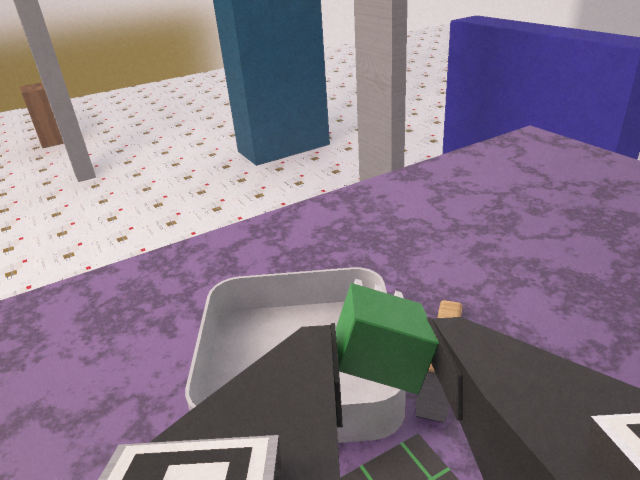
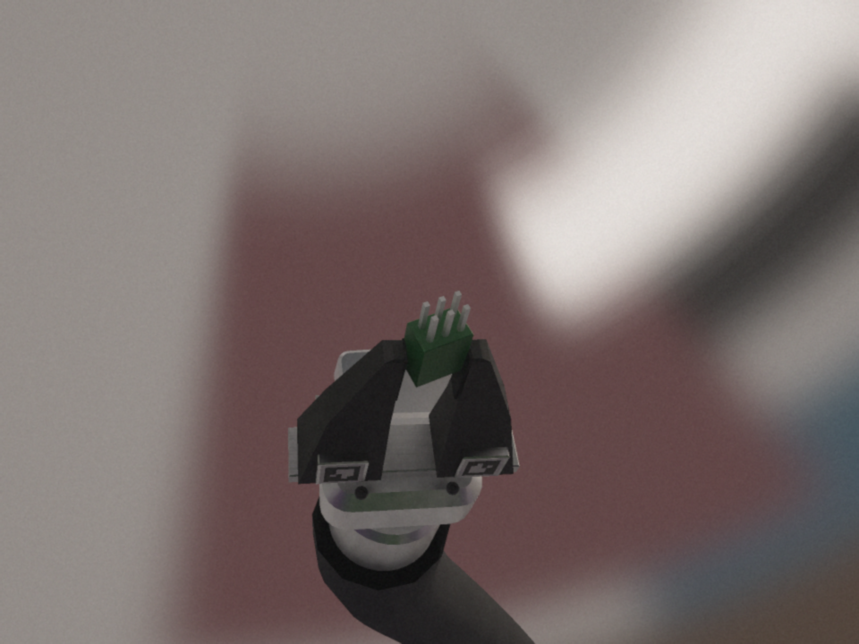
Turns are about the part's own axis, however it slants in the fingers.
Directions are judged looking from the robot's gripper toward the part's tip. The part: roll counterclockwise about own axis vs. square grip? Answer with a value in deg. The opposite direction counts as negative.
-21
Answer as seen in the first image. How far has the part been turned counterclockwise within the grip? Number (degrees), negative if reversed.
-21
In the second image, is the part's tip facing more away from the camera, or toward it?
Toward
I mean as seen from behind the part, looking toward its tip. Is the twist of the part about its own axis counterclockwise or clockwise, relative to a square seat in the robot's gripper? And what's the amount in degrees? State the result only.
21° clockwise
